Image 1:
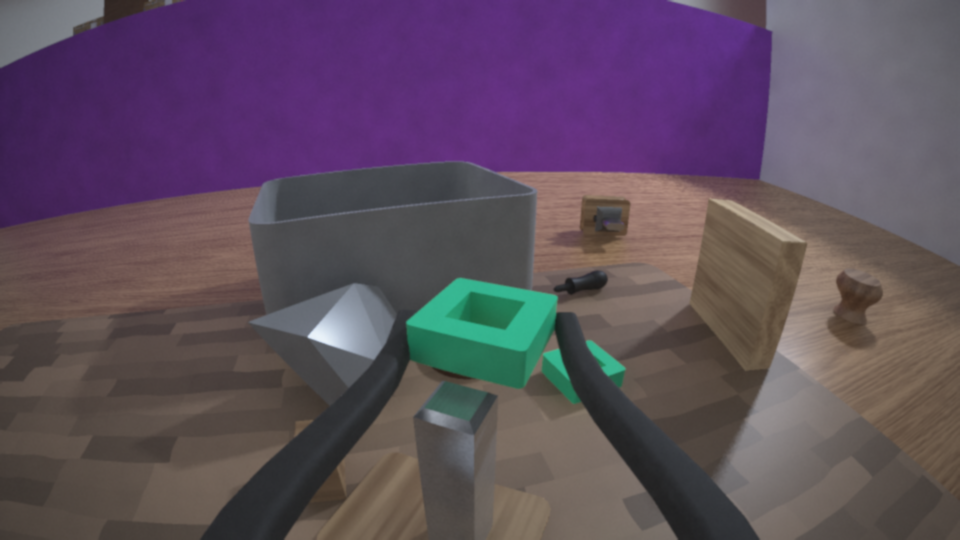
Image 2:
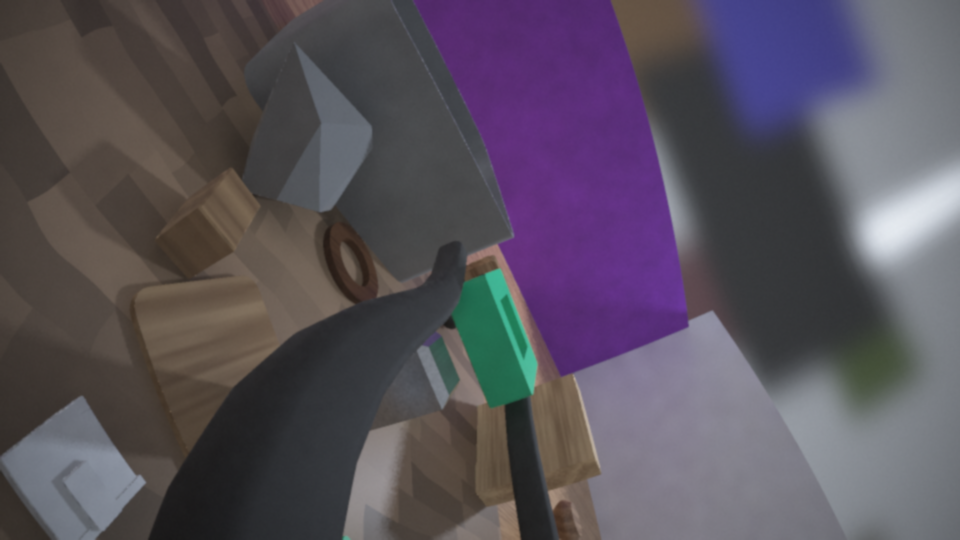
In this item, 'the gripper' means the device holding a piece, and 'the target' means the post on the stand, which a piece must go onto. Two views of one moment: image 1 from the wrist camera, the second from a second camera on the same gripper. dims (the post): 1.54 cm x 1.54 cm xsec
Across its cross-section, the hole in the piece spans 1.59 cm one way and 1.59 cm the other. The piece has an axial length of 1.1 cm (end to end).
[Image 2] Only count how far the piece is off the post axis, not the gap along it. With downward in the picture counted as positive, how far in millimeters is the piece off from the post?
-3.2 mm

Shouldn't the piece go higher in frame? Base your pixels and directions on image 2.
No

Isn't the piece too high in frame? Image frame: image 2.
Yes

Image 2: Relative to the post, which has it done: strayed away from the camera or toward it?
away

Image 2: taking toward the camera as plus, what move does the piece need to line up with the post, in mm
+18.9 mm

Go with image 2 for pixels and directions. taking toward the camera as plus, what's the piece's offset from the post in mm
-18.9 mm
